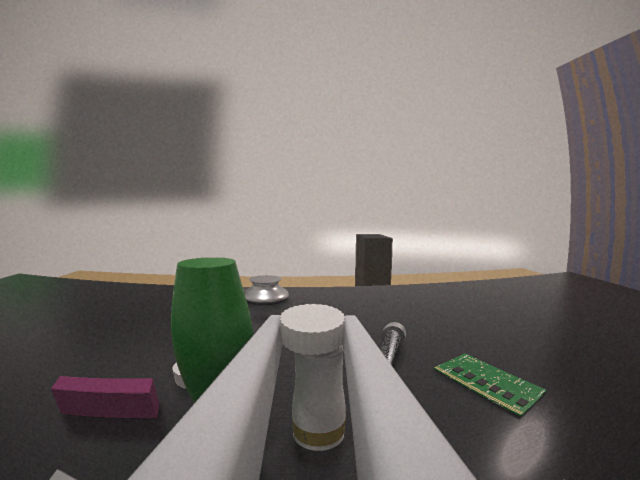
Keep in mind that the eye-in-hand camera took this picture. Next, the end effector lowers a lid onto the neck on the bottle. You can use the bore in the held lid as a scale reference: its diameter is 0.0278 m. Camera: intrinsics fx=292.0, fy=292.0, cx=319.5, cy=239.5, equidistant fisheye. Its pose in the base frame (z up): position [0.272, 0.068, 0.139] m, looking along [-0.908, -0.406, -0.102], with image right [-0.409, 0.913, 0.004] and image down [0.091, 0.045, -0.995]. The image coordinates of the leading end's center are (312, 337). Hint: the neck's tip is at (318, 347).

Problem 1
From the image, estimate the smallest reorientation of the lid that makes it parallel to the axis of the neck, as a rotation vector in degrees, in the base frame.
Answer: [2, -5, 0]
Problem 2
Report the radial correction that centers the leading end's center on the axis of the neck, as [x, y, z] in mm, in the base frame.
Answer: [-6.9, 0.5, 0.0]
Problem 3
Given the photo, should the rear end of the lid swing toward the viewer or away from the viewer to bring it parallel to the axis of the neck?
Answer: away
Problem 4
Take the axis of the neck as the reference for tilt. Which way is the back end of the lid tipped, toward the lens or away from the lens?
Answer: Toward the lens
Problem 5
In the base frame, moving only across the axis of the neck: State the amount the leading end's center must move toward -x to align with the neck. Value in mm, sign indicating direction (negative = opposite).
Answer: 6.9
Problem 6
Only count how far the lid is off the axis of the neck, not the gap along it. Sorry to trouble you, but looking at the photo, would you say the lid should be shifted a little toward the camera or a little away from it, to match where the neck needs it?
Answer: away
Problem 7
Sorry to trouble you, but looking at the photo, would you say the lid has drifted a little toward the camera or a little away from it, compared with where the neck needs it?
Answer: toward
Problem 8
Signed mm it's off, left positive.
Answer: 3.4 mm
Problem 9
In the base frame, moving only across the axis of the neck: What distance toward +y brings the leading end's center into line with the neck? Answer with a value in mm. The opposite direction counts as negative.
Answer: 0.5
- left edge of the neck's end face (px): (295, 347)
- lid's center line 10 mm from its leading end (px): (312, 320)
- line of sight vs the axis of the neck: 63.1°
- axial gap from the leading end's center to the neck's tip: 8.6 mm
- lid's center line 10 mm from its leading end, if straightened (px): (312, 320)
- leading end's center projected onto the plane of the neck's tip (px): (312, 352)
